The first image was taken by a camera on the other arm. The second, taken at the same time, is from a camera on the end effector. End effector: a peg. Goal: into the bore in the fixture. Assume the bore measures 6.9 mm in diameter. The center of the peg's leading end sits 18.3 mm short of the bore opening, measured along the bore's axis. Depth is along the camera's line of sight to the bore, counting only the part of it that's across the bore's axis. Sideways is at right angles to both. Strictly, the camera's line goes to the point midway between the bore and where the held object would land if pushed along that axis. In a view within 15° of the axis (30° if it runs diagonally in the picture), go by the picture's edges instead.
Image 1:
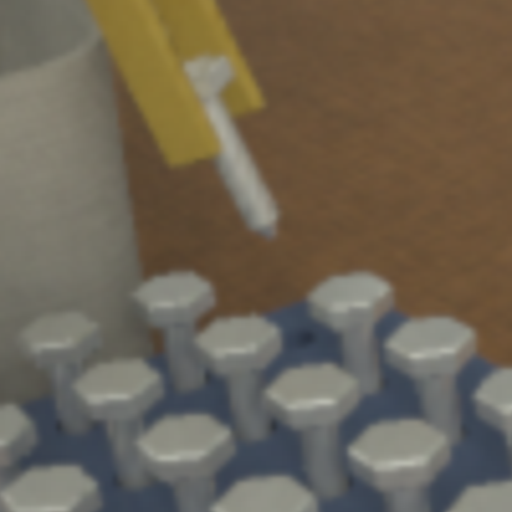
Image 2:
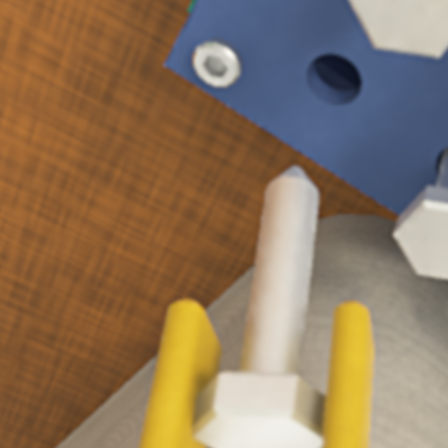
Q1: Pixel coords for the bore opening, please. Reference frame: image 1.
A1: (294, 339)

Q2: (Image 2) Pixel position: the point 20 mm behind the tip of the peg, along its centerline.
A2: (274, 336)

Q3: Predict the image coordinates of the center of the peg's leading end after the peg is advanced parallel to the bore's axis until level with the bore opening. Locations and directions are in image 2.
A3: (334, 86)

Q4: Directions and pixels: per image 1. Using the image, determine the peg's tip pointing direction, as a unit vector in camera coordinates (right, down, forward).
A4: [0.38, 0.88, 0.27]

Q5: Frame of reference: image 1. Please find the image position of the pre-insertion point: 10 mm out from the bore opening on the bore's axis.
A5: (285, 284)

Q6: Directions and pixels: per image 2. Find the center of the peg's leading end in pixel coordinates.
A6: (295, 169)

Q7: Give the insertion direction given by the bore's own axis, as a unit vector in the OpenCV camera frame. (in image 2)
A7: [0.13, -0.66, 0.74]

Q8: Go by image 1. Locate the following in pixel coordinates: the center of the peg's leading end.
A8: (272, 237)

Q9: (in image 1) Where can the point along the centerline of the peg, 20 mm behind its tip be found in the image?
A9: (216, 128)

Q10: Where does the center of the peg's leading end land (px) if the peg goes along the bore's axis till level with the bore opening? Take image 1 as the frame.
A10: (289, 339)

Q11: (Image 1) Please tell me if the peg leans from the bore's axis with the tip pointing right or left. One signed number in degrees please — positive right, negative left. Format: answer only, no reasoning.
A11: 17

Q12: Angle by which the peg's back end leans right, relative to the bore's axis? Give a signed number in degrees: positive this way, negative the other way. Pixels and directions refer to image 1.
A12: -17

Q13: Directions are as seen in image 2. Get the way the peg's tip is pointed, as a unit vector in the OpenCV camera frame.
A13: [0.01, -0.84, 0.54]

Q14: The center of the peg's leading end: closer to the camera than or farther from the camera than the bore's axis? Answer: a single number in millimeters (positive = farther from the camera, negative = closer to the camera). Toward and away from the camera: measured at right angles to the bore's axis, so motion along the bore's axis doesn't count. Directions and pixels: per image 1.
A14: 0.5

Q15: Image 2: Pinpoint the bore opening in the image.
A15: (334, 80)
